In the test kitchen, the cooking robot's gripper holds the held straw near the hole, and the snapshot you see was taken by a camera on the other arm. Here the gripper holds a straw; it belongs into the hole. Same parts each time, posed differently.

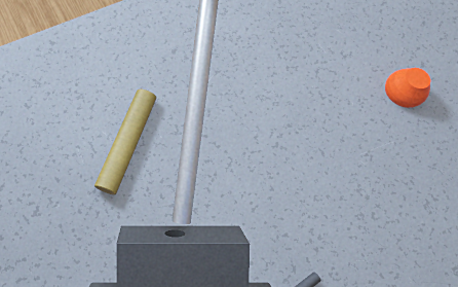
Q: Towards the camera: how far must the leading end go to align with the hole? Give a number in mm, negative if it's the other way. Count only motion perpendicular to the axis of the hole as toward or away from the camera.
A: -4

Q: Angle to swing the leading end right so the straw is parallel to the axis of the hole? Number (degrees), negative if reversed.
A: 7

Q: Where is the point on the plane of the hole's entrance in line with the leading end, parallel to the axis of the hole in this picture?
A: (181, 238)

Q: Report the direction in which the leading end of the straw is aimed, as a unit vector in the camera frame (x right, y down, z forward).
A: [-0.12, 0.99, -0.01]

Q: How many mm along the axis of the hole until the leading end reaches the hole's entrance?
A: 5 mm

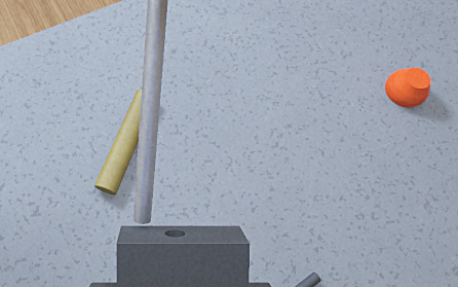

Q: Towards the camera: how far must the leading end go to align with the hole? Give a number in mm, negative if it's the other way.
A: 5

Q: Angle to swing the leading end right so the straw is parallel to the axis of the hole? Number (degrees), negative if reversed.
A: 4

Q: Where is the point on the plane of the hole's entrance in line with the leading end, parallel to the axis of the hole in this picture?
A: (142, 227)

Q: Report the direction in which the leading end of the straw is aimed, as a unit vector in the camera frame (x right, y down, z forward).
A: [-0.07, 0.96, 0.25]

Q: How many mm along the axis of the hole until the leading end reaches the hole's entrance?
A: 3 mm

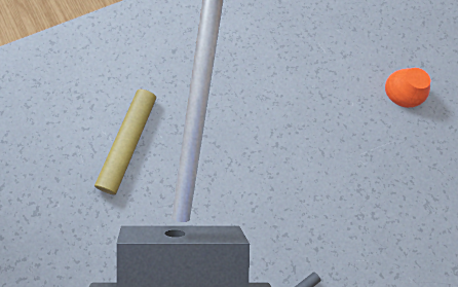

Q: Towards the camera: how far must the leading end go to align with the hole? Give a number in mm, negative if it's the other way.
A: -3

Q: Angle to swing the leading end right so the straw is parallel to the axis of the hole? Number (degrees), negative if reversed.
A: 8

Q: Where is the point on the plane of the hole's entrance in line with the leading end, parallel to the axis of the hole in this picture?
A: (180, 237)

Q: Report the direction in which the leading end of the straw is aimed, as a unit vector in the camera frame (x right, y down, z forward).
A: [-0.13, 0.98, 0.18]

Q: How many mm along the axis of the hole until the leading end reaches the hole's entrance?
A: 6 mm

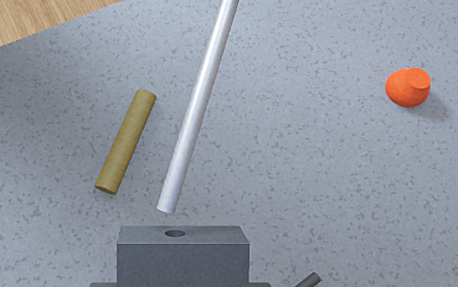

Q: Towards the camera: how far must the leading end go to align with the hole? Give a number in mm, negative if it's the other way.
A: 0

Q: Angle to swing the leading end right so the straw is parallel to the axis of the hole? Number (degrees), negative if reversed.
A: 17

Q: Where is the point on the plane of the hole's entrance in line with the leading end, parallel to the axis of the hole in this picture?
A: (165, 233)

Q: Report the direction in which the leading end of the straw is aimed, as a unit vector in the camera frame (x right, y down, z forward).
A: [-0.30, 0.95, -0.04]

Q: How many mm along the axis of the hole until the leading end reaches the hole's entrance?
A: 7 mm
